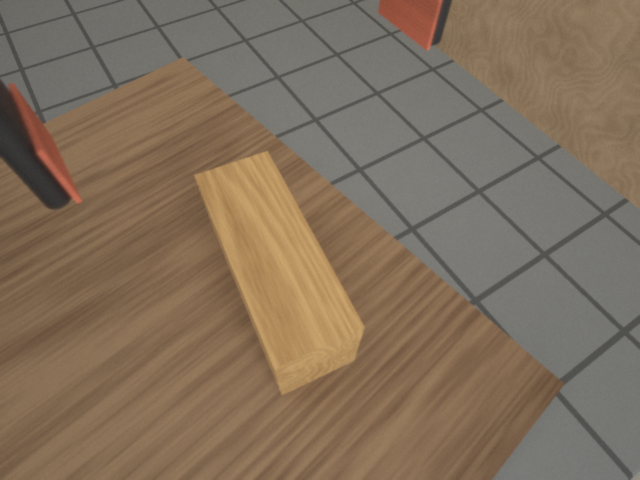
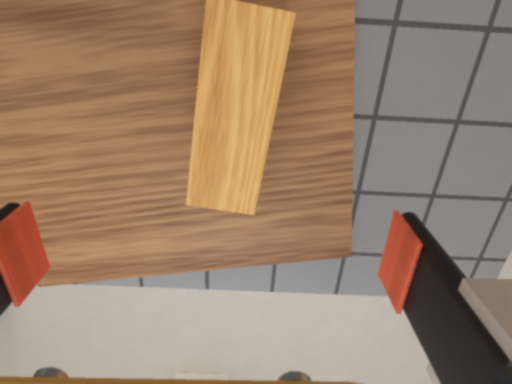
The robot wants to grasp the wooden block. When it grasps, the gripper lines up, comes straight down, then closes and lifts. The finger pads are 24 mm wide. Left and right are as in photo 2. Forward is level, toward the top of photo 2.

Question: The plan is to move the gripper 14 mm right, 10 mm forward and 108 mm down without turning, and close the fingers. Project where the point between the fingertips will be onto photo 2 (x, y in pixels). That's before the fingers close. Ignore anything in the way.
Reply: (257, 112)

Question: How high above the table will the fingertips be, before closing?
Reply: 38 mm

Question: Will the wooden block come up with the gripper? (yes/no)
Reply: yes

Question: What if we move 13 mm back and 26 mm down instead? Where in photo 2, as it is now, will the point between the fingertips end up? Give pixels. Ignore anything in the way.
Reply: (223, 228)

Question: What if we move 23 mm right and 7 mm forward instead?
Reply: (292, 219)
